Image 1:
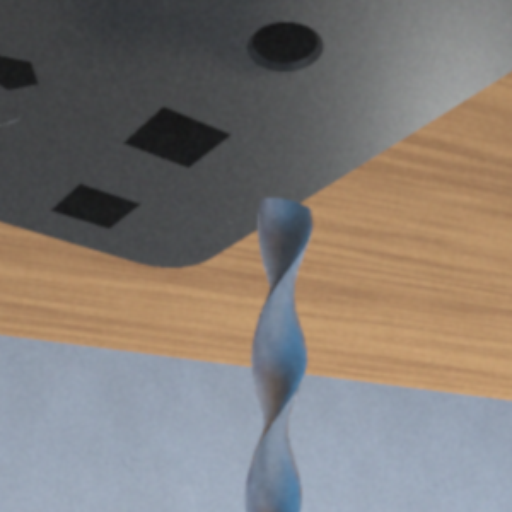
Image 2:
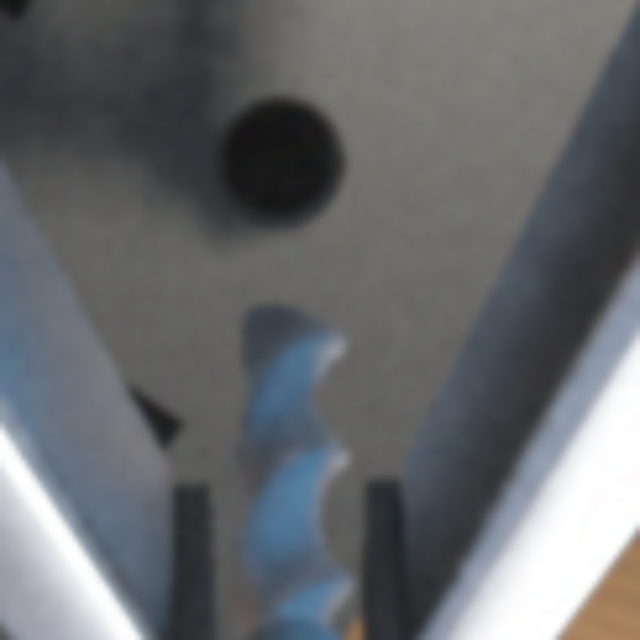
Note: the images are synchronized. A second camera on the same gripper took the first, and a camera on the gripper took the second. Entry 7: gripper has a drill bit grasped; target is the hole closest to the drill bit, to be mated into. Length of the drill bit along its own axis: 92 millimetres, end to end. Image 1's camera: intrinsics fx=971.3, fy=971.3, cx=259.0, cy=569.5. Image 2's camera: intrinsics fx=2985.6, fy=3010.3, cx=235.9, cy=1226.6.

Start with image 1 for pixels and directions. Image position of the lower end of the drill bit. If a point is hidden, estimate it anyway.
x=285, y=206

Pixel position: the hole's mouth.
x=285, y=47

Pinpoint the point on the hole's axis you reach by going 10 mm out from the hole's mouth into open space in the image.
x=285, y=119

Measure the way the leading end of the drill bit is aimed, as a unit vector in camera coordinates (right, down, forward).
[0.04, -0.99, 0.12]

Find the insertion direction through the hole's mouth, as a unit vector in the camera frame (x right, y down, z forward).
[0.00, -0.99, 0.12]

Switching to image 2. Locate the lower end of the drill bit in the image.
x=293, y=332

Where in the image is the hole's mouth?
x=279, y=163

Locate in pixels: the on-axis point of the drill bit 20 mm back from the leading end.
x=293, y=449

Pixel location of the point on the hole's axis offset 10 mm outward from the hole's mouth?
x=284, y=211

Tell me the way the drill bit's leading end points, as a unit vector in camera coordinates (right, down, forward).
[0.02, -0.62, 0.78]

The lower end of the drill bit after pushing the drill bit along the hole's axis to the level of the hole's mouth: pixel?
x=282, y=233

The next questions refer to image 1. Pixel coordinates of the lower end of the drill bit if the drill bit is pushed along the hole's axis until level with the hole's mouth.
x=285, y=73

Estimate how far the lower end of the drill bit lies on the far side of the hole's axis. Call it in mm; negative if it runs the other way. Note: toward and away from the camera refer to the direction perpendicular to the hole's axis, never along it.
5

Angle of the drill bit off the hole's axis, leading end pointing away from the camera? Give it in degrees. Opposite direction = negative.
0

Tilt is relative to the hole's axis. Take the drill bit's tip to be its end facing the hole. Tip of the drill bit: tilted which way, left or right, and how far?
2° to the right

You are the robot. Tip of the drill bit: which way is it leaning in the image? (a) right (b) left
a
